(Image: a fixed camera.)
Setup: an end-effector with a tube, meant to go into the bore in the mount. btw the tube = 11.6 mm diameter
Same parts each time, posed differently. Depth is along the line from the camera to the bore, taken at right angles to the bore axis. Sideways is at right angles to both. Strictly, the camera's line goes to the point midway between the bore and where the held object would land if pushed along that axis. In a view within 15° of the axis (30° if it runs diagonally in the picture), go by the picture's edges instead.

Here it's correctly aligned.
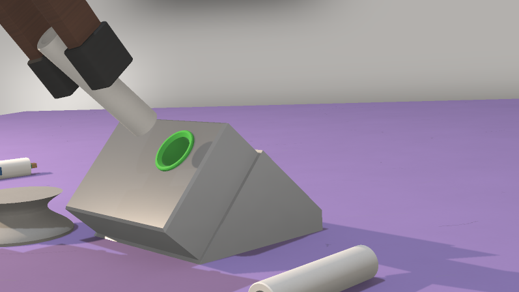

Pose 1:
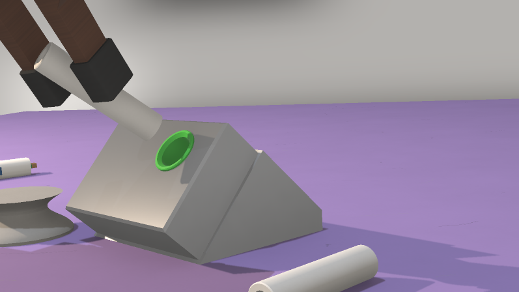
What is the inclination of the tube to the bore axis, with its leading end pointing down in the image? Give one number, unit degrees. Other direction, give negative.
-8.5
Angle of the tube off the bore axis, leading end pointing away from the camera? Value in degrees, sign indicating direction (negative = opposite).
-10.1
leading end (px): [153, 128]
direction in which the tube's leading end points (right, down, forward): [0.76, 0.51, 0.41]

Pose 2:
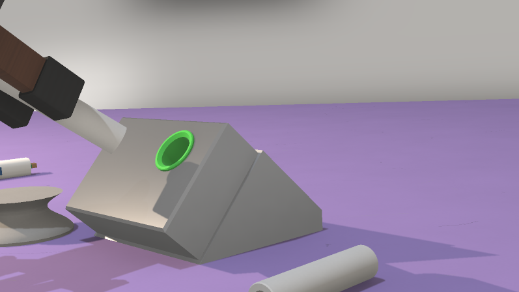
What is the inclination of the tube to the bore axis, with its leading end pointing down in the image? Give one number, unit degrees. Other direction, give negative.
-10.7
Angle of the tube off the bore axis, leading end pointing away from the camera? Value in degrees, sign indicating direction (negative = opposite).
-18.1
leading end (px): [118, 140]
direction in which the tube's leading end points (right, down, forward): [0.82, 0.50, 0.28]

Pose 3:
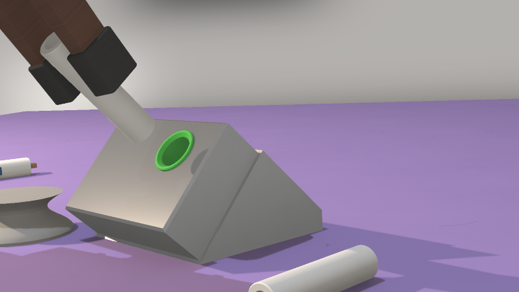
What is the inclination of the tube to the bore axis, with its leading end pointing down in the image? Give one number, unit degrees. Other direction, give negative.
+2.4
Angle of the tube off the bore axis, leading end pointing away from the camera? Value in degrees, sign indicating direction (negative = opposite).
+4.4
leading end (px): [142, 130]
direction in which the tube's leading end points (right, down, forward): [0.53, 0.57, 0.62]

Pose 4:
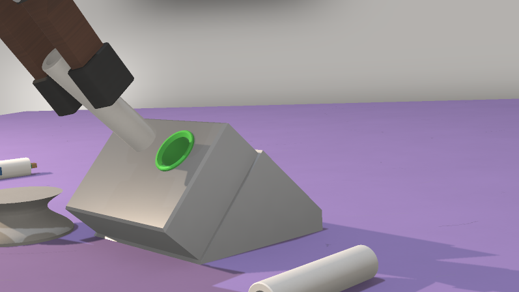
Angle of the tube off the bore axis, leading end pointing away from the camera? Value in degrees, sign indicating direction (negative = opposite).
+1.1
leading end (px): [144, 139]
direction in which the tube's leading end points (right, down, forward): [0.59, 0.57, 0.58]

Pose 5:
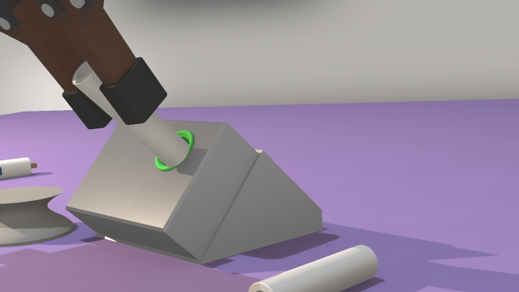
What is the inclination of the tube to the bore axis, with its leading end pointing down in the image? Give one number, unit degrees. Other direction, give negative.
-0.2
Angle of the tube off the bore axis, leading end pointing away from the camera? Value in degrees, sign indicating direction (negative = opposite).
-0.2
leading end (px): [177, 154]
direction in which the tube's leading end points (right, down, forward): [0.60, 0.57, 0.56]
